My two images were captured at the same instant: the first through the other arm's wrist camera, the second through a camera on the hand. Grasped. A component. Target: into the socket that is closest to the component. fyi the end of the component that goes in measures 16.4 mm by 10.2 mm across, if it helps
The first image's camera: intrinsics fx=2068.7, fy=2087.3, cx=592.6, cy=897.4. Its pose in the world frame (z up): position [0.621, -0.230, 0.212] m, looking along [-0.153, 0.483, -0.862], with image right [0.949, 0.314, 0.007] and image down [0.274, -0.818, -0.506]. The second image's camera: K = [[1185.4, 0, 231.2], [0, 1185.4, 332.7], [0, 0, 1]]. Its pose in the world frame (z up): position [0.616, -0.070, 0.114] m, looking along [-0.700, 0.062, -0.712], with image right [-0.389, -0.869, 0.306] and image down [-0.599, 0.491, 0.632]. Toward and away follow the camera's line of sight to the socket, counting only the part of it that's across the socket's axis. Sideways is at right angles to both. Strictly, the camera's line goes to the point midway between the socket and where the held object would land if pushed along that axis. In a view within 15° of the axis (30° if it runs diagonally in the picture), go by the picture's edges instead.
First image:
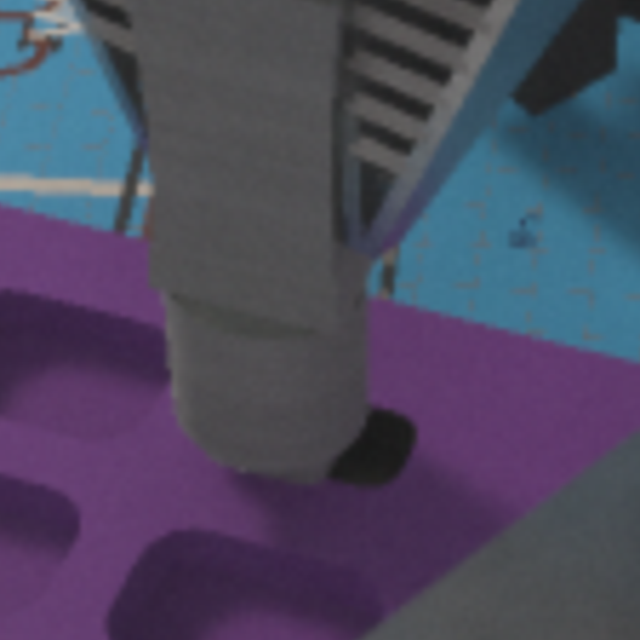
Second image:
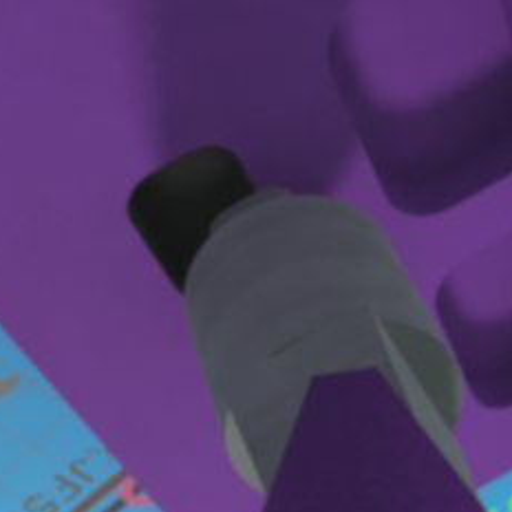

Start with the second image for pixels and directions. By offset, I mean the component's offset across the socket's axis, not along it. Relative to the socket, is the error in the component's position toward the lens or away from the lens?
Away from the lens

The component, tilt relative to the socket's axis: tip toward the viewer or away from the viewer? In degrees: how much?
4° away

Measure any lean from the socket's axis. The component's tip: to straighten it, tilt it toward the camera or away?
Toward, by 4°.

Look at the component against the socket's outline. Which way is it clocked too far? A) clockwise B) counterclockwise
B

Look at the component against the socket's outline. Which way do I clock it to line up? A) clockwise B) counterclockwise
A

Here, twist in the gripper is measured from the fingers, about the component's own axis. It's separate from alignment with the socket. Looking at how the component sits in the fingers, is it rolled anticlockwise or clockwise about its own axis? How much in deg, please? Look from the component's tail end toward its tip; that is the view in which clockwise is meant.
18° anticlockwise

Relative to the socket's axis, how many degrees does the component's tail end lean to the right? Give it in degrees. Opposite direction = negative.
-4
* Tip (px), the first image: [273, 447]
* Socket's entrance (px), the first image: [337, 438]
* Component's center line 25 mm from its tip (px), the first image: [266, 289]
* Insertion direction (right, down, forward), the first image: [-0.01, 0.51, 0.86]
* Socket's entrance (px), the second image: [206, 225]
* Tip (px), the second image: [273, 249]
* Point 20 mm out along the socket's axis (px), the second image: [266, 344]
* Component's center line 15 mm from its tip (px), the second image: [309, 332]
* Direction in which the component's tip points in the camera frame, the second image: [-0.21, -0.62, 0.75]
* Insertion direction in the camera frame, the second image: [-0.31, -0.63, 0.71]
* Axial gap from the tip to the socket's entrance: 1.4 mm
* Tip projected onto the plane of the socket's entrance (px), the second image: [269, 241]
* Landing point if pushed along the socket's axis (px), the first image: [274, 455]

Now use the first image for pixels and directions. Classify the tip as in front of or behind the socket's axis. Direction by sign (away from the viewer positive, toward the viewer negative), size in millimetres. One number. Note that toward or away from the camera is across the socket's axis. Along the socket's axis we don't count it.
-1.3

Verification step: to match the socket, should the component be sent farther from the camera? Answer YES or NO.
YES
